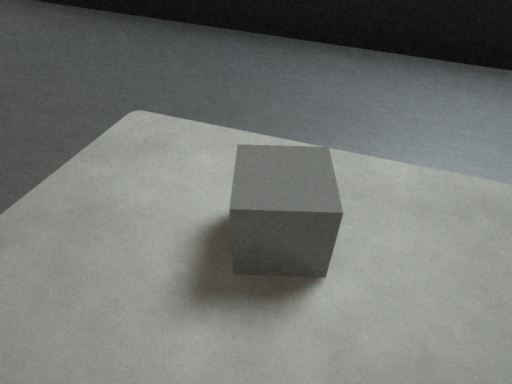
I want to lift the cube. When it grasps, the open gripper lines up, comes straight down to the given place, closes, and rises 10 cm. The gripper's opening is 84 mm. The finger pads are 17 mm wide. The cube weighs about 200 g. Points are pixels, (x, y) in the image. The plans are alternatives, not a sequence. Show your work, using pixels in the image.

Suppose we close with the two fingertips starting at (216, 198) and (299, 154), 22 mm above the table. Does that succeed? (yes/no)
Way in: clear.
The fingers overlap it by 38 mm from their tips.
They meet a corner or a slope.
That's too steep for friction to hold.
Answer: no

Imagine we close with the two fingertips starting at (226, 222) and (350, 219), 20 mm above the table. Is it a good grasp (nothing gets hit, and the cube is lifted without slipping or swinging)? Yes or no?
Way in: clear.
The fingers overlap it by 40 mm from their tips.
Width at the pads: 60 mm
Once gripped, the pads press on it head-on.
Weight: about 200 g
Center of mass: (281, 210), 1 mm horizontally from the middle of where it's gripped
The pads can hold that.
Answer: Yes

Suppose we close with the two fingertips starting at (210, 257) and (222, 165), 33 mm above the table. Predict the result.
Way in: clear.
Between the pads: nothing. They close 3 mm to the side of it.
Answer: The fingers miss it, and close on air.

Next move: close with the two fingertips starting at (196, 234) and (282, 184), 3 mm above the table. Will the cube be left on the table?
Way in: clear.
The fingers overlap it by 58 mm from their tips.
They meet a corner or a slope.
That's too steep for friction to hold.
Answer: Yes.

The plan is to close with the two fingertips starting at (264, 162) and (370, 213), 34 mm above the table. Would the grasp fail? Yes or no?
Way in: clear.
The fingers overlap it by 26 mm from their tips.
They meet a corner or a slope.
That's too steep for friction to hold.
Answer: Yes

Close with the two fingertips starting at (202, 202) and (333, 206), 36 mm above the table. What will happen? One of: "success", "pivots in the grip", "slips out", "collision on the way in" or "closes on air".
Way in: clear.
The fingers overlap it by 24 mm from their tips.
Width at the pads: 60 mm
Once gripped, the pads press on it head-on.
Weight: about 200 g
Center of mass: (281, 210), 1 mm horizontally from the middle of where it's gripped
The pads can hold that.
Answer: success
